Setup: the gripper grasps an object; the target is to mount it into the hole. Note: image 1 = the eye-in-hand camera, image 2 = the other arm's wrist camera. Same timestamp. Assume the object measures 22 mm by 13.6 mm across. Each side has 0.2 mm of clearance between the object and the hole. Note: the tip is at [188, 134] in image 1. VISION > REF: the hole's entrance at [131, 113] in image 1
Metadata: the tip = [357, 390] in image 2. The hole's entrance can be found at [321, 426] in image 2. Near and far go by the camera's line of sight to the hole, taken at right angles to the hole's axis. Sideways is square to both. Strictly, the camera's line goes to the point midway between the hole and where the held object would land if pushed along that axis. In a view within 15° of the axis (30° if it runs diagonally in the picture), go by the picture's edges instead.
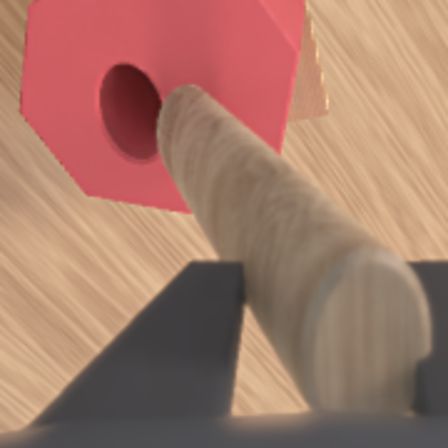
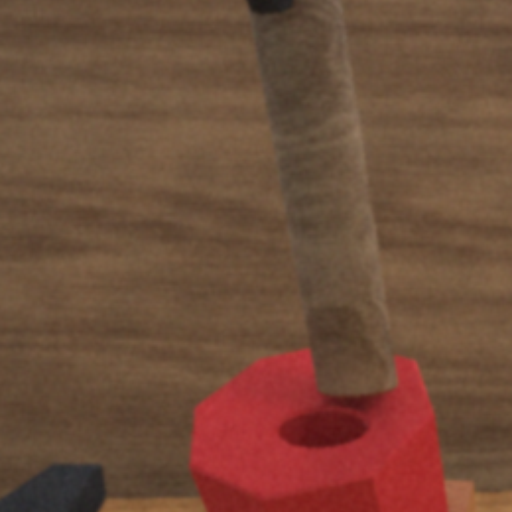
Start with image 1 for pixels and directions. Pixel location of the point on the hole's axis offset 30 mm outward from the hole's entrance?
[100, 166]
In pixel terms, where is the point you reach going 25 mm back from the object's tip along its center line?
[208, 159]
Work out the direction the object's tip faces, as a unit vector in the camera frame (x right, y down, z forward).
[-0.29, -0.24, 0.93]
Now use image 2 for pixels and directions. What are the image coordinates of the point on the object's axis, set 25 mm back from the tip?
[341, 290]
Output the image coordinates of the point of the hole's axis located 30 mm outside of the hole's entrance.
[293, 318]
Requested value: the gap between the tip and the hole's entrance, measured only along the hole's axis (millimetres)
2.3
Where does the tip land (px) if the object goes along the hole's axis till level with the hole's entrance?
[359, 398]
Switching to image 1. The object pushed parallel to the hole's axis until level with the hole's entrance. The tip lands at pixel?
[189, 130]
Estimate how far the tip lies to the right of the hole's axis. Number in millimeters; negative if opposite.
12.9
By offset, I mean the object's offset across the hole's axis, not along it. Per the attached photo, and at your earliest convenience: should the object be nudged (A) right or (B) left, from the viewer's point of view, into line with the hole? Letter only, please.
B
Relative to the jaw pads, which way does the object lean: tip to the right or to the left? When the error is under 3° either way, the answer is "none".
left
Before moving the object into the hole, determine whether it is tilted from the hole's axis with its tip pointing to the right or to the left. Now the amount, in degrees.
11° left
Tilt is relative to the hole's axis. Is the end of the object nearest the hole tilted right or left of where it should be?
left
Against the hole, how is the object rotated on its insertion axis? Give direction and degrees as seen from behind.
Clockwise 12°
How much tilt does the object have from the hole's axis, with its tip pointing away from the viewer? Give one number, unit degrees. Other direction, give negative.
16
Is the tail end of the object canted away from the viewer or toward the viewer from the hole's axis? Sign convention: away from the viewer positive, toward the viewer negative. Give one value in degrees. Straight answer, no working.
-16
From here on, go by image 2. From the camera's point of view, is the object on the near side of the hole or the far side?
The far side.
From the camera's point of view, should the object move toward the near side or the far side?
Toward the near side.
